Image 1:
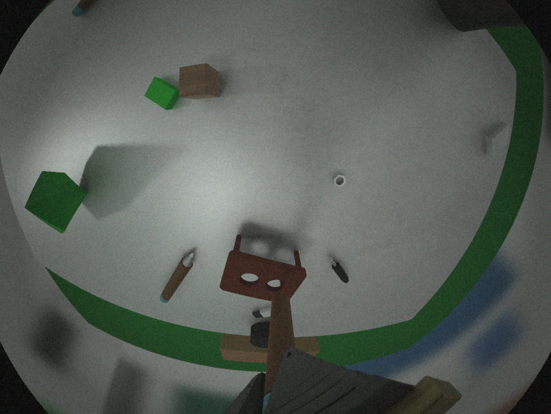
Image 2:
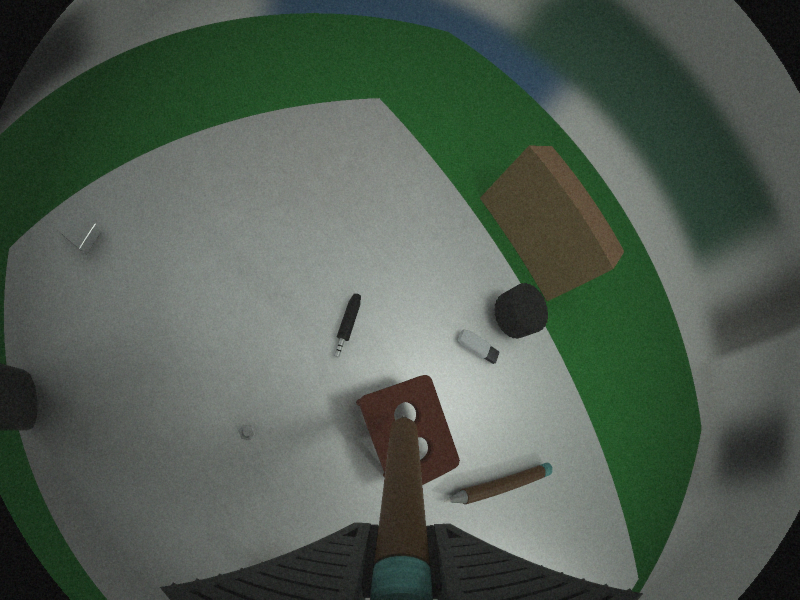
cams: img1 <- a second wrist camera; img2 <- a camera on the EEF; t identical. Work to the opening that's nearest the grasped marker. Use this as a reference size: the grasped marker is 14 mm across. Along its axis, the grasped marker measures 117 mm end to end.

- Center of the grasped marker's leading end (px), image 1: [280, 292]
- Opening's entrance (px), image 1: [275, 286]
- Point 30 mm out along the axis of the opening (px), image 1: [277, 314]
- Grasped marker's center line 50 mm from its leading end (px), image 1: [281, 324]
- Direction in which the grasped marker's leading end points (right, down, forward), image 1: [0.00, 0.00, 1.00]
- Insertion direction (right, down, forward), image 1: [-0.04, -0.48, 0.88]
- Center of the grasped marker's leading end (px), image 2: [403, 416]
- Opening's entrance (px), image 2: [407, 415]
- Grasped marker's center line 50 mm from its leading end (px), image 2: [403, 462]
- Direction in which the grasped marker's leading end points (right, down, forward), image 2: [0.00, 0.00, 1.00]
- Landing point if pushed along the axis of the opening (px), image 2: [398, 415]
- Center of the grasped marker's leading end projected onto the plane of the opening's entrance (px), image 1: [280, 283]

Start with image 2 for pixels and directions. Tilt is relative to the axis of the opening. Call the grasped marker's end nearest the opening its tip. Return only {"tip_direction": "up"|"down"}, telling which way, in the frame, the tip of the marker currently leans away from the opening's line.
{"tip_direction": "up"}

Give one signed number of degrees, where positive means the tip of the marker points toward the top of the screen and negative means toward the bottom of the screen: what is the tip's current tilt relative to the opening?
23

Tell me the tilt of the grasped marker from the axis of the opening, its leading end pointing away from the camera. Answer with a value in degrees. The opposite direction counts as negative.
18

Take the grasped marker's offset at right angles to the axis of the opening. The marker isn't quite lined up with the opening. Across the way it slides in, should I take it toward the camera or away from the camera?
away

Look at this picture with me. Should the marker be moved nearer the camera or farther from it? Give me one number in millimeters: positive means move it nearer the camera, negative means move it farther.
-6.0 mm

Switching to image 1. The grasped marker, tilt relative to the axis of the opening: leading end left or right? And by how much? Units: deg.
Right, 2°

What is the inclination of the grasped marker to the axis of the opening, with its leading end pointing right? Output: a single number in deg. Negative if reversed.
2
